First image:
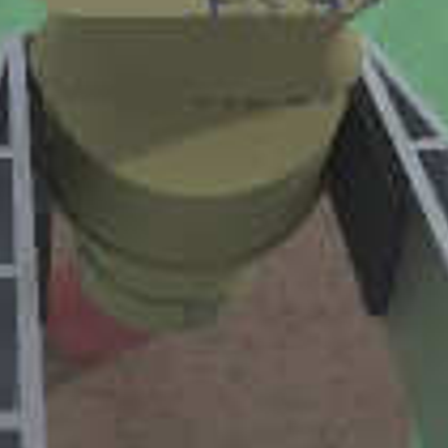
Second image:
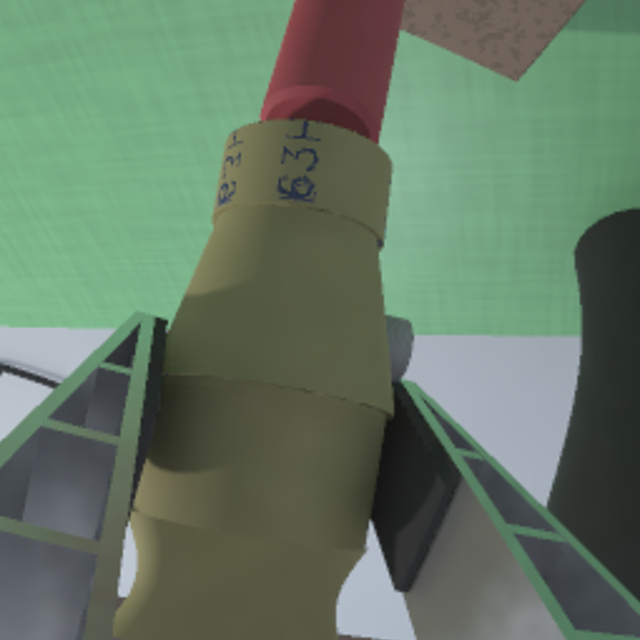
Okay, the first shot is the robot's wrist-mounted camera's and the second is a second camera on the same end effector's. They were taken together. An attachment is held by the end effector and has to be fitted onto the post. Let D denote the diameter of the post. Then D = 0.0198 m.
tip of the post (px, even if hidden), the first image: [160, 264]
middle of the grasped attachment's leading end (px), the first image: [165, 247]
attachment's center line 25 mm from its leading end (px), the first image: [177, 178]
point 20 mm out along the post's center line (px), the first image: [189, 244]
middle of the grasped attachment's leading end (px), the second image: [308, 156]
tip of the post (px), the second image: [318, 133]
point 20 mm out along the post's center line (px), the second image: [291, 235]
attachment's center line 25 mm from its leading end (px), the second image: [286, 306]
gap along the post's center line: 3.5 mm
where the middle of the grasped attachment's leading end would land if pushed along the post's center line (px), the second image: [313, 139]
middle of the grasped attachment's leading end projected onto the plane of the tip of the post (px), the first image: [161, 251]
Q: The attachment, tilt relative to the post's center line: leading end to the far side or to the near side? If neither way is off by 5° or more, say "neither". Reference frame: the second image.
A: near side
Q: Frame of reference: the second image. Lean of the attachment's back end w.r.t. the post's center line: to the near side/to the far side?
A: far side
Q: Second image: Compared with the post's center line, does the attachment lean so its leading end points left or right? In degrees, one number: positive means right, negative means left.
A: -6
